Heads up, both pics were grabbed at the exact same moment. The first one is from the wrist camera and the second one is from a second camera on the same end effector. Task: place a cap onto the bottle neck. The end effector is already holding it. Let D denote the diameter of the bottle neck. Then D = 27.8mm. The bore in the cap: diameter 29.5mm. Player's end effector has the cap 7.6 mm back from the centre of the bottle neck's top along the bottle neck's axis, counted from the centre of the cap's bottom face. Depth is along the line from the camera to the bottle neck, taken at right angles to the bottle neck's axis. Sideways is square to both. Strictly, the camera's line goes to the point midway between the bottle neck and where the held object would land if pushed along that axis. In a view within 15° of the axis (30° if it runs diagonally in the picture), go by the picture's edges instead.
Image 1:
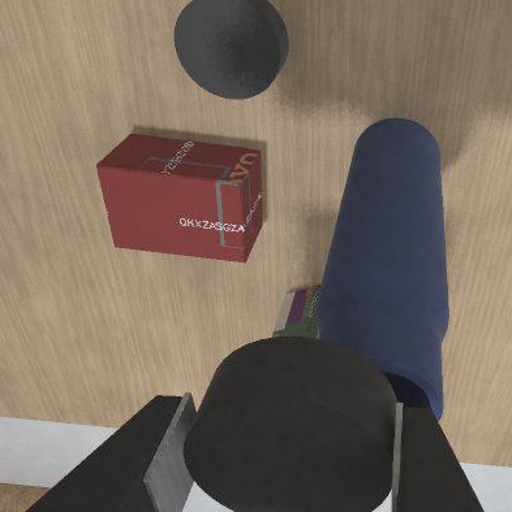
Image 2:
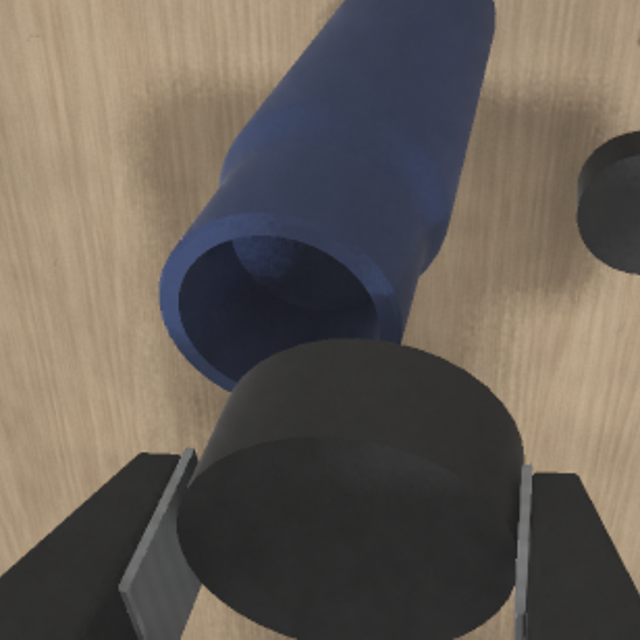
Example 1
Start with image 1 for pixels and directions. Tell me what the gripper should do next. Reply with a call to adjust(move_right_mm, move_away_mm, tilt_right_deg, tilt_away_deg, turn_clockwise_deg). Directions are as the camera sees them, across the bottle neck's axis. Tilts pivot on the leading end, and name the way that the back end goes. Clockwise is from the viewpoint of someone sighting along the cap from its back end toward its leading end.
adjust(13.0, 9.2, 1, 3, 0)
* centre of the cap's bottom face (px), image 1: (304, 403)
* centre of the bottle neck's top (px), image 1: (374, 407)
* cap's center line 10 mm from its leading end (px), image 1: (292, 455)
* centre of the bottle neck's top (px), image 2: (279, 320)
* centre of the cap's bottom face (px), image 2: (373, 449)
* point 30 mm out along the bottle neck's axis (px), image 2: (162, 564)
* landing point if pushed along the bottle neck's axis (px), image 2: (387, 399)
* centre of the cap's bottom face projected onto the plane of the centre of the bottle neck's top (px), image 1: (312, 368)

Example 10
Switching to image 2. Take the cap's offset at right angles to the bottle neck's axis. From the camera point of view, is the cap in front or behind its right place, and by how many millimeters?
Behind, 6.2 mm

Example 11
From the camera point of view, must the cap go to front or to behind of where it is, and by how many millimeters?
To front, 6.2 mm
